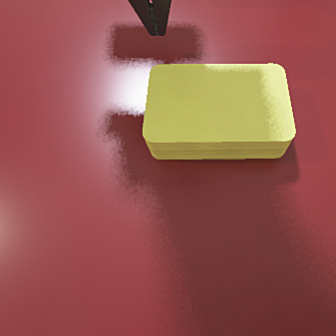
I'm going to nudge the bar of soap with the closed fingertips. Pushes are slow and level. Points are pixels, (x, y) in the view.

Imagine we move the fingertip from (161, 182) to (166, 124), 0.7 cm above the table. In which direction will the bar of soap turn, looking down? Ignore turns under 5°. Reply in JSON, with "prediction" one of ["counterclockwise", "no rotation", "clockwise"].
{"prediction": "clockwise"}
